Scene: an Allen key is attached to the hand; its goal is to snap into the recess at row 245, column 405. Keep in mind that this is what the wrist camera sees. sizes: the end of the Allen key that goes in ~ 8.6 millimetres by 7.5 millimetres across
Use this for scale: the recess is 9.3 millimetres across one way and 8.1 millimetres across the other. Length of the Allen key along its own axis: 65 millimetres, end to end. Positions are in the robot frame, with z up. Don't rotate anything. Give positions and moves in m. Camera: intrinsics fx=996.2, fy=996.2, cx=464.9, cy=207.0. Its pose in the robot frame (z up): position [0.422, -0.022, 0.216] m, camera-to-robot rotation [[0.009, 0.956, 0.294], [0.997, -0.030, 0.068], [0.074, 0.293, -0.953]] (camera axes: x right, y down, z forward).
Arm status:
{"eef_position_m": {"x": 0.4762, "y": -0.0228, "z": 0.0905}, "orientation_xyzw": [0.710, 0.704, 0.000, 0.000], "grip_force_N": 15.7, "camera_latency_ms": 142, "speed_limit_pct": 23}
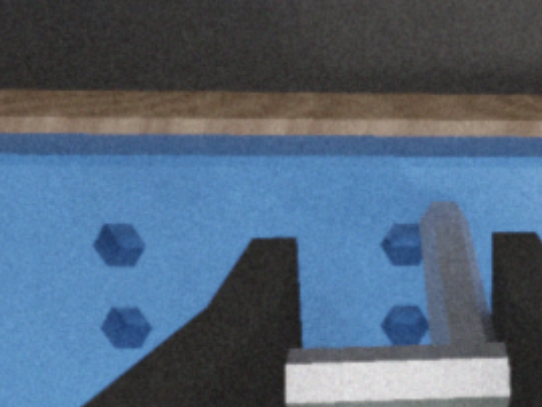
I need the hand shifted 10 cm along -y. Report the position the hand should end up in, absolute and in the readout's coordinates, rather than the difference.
{"x": 0.4762, "y": -0.1228, "z": 0.0905}

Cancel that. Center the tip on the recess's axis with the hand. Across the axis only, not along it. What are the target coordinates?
{"x": 0.4811, "y": -0.0296, "z": 0.0905}
